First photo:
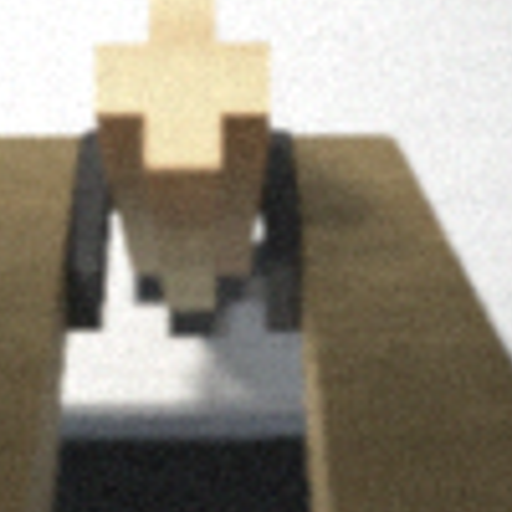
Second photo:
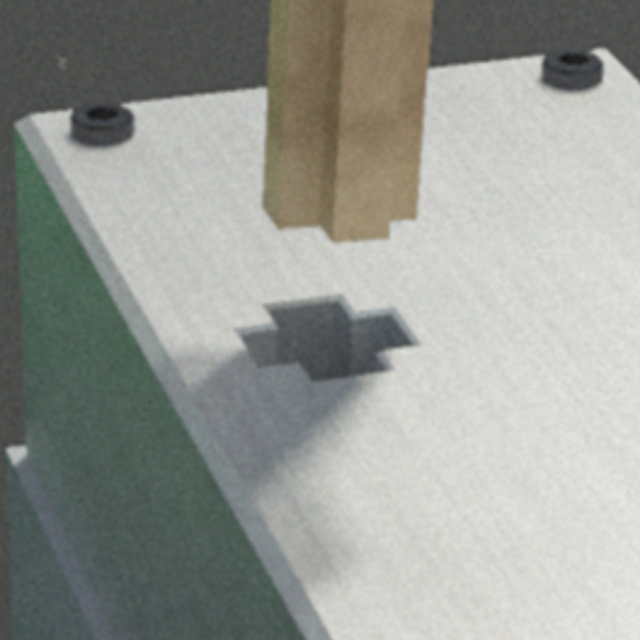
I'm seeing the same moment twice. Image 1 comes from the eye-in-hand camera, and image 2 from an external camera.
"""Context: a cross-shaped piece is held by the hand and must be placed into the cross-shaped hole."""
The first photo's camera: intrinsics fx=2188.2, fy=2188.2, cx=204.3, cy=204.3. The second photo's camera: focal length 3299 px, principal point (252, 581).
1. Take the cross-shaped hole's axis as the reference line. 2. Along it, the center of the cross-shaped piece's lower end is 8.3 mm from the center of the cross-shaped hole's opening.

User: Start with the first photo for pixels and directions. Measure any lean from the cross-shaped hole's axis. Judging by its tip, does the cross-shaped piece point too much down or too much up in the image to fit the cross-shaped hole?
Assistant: down
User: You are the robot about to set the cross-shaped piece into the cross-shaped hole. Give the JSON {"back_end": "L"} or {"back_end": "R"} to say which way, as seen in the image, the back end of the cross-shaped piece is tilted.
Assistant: {"back_end": "L"}
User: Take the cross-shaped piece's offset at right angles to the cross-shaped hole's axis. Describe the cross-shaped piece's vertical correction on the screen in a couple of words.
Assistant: Move it down
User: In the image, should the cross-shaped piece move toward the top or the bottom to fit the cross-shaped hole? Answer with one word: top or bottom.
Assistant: bottom
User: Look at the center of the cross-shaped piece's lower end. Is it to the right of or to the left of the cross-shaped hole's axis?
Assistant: Left
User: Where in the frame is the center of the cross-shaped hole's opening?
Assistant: (200, 272)
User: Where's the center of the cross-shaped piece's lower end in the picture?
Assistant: (189, 250)
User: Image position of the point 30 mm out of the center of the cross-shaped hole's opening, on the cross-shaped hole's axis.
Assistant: (221, 235)
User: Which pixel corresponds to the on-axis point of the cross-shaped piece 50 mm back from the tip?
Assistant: (184, 121)
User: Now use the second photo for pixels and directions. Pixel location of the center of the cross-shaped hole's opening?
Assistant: (326, 336)
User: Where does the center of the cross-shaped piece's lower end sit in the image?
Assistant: (339, 213)
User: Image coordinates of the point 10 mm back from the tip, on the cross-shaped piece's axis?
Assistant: (347, 68)
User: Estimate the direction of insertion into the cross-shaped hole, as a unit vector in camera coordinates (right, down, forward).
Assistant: [-0.01, 0.85, 0.53]
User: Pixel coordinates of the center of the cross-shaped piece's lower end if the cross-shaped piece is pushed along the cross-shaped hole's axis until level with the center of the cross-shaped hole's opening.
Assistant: (336, 326)
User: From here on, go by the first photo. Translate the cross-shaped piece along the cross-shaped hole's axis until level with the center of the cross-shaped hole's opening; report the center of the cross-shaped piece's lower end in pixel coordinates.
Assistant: (185, 259)
